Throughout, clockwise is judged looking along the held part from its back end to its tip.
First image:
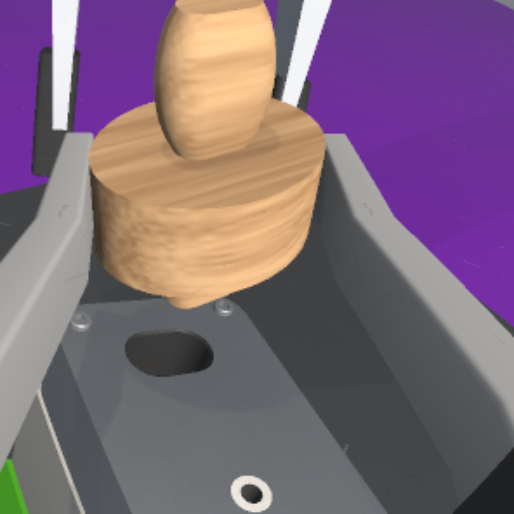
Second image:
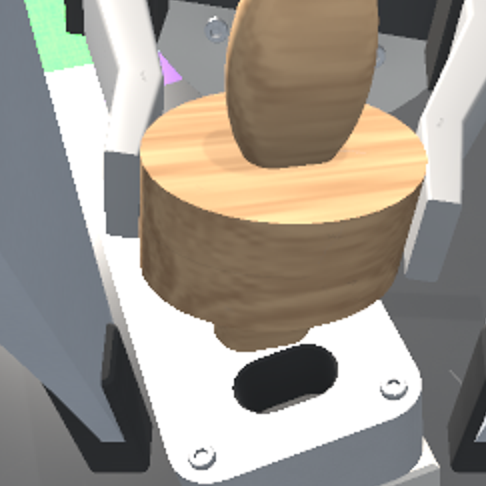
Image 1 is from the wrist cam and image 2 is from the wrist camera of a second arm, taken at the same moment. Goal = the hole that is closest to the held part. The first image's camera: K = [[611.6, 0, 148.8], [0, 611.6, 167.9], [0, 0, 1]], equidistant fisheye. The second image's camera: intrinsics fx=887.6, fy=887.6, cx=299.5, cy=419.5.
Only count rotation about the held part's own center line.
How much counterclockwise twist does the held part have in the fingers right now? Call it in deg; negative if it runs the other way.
25
